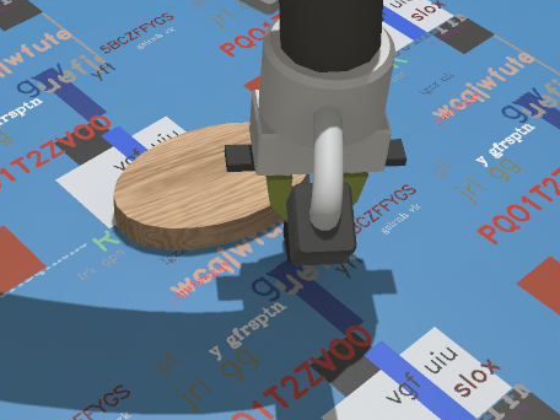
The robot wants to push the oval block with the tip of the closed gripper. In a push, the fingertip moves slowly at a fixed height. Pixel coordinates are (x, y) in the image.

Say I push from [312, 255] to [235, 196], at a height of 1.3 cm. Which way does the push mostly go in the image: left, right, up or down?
left

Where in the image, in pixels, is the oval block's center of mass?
[214, 183]

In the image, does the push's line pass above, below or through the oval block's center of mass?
Through it

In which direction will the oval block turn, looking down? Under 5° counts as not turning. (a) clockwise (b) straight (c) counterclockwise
b
